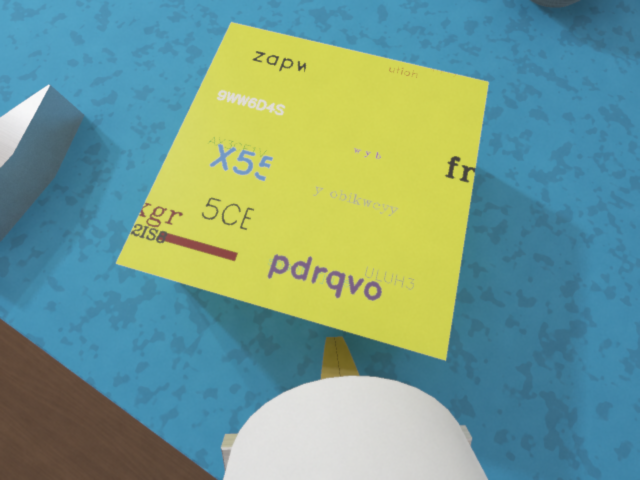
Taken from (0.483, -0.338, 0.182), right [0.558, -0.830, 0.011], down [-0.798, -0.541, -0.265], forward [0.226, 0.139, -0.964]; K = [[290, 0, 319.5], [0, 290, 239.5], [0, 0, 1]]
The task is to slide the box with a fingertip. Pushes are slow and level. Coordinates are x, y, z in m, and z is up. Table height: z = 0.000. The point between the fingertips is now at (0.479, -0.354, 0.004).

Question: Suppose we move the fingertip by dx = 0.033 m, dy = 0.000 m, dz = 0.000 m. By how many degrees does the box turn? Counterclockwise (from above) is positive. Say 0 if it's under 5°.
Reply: 12

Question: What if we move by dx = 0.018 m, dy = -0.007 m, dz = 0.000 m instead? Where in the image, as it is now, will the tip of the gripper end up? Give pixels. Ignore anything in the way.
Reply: (360, 322)

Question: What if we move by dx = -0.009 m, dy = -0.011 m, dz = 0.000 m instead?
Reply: (342, 368)

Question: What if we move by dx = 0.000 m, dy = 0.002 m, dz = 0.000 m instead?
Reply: (332, 340)
